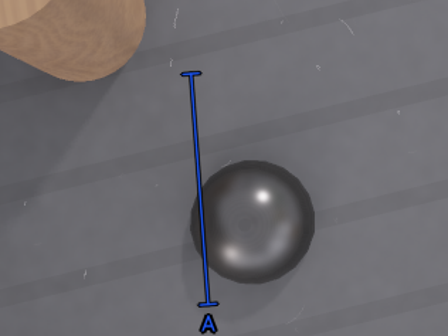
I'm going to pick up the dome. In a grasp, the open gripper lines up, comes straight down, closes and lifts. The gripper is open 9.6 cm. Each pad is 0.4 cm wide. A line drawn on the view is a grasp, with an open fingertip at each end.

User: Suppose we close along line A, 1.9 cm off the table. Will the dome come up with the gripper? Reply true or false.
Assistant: false
